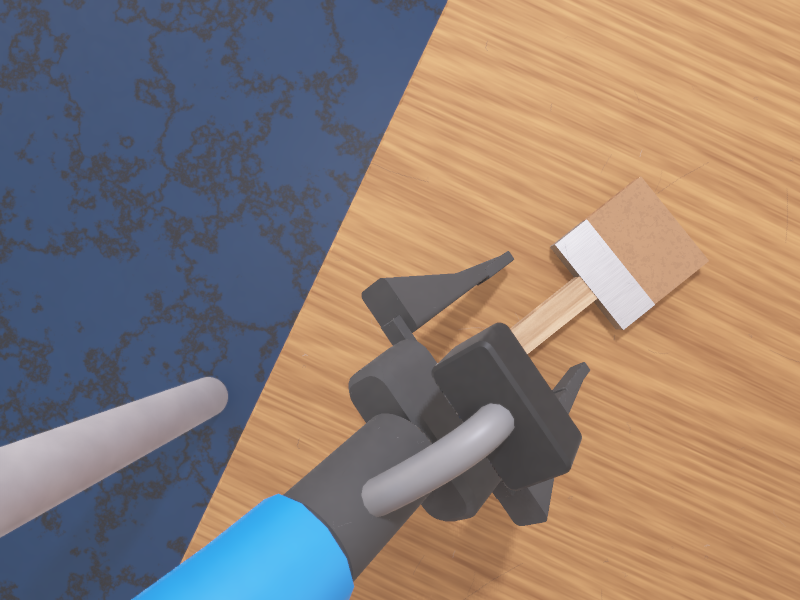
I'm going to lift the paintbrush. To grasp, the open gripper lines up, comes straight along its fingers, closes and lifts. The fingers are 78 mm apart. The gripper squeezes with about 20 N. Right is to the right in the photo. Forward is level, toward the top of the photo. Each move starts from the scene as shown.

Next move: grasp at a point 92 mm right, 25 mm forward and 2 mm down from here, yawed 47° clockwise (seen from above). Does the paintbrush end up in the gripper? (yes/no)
no

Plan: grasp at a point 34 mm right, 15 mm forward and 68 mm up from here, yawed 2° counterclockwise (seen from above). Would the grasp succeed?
No

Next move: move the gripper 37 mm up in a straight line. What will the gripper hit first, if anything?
Nothing

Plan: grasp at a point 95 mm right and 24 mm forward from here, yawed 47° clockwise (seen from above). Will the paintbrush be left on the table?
Yes.

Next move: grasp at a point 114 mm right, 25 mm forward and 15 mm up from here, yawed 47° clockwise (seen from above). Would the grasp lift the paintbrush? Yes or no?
No

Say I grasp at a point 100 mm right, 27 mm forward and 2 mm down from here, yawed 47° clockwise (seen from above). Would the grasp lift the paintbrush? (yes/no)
no

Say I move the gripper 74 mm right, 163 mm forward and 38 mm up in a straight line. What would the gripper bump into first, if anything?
Nothing
